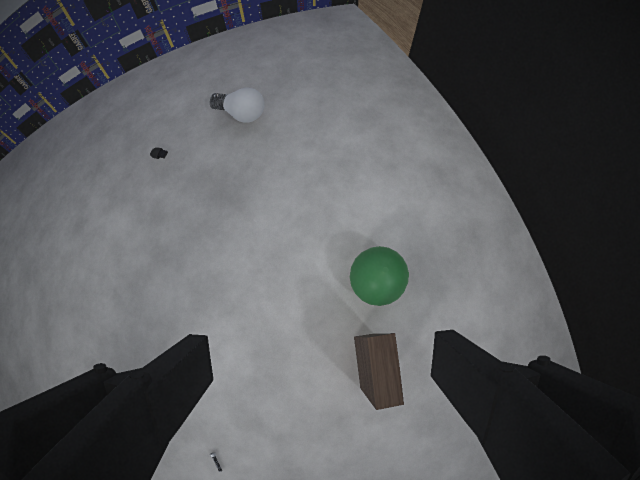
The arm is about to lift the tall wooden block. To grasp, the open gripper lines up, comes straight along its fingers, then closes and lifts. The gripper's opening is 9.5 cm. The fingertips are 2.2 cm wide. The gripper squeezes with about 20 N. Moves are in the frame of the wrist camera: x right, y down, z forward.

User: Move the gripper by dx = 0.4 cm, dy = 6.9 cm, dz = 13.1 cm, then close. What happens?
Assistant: A finger hits the tall wooden block on the way in.

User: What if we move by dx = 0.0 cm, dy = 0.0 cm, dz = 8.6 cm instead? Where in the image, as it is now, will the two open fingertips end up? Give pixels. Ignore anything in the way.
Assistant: (253, 312) and (389, 310)

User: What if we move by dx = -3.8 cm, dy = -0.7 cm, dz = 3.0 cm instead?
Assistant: (165, 319) and (339, 323)

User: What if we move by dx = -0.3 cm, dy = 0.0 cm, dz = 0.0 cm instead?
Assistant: (204, 358) and (426, 355)

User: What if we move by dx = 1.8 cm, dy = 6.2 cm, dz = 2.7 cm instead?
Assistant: (269, 437) and (432, 427)

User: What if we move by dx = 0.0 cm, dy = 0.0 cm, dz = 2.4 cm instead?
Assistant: (226, 341) and (415, 337)

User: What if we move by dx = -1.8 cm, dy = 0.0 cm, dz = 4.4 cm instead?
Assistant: (207, 328) and (374, 328)

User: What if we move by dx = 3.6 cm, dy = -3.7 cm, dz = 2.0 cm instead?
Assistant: (297, 270) and (486, 263)

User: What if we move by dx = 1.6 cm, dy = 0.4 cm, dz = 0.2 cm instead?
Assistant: (247, 367) and (462, 357)
